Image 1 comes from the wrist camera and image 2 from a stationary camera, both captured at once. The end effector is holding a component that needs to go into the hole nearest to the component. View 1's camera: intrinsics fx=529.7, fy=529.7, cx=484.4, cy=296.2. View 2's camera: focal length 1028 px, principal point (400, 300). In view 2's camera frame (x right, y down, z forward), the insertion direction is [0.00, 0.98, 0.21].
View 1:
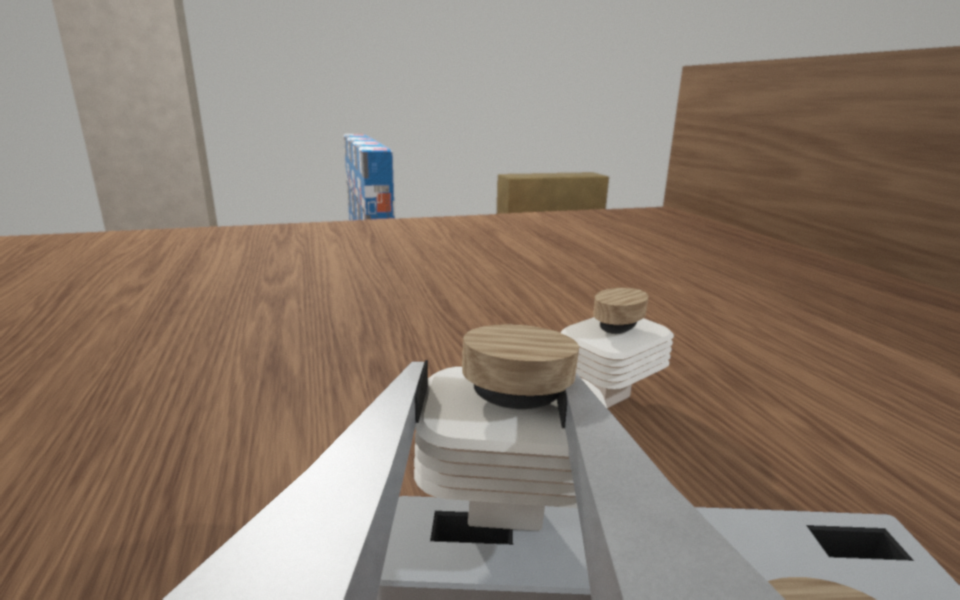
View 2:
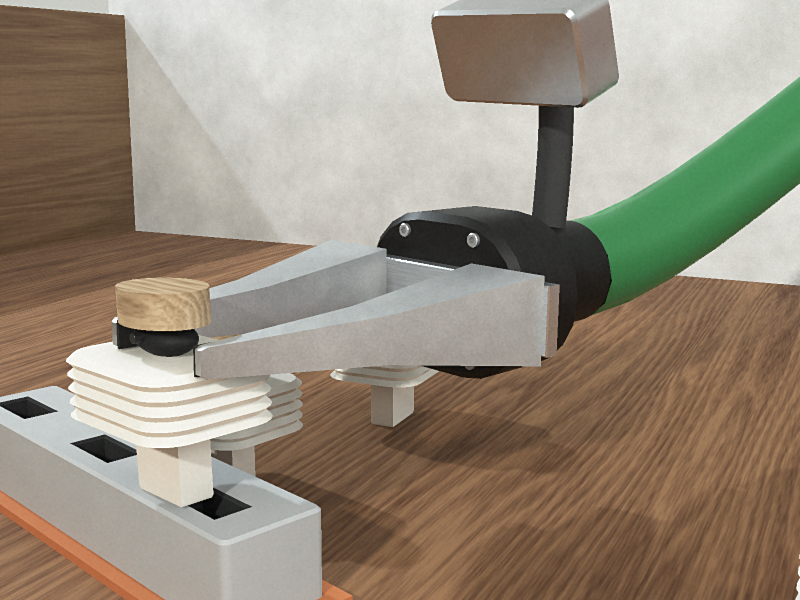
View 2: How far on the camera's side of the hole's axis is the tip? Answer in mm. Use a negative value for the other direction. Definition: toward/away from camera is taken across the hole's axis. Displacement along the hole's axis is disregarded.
-6
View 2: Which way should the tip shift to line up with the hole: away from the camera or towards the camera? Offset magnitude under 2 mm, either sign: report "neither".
towards
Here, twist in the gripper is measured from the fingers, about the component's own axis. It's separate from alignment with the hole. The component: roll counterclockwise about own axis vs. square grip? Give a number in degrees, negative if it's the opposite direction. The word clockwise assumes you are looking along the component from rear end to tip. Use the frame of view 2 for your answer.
0
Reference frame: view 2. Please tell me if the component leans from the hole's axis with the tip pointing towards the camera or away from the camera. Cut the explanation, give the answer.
towards
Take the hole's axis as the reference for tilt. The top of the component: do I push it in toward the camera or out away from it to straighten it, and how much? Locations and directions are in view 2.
In toward the camera, 2 degrees
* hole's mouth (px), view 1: (472, 527)
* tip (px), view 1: (504, 516)
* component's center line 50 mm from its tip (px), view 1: (517, 385)
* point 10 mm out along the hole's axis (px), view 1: (472, 502)
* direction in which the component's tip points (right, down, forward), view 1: [-0.06, 0.93, 0.35]
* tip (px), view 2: (175, 492)
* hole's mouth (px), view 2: (208, 500)
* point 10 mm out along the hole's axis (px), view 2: (207, 469)
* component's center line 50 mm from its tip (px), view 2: (165, 333)
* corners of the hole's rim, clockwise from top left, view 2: (170, 494), (201, 484), (247, 506), (215, 517)
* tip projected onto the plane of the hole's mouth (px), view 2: (176, 494)
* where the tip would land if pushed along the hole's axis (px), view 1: (504, 517)
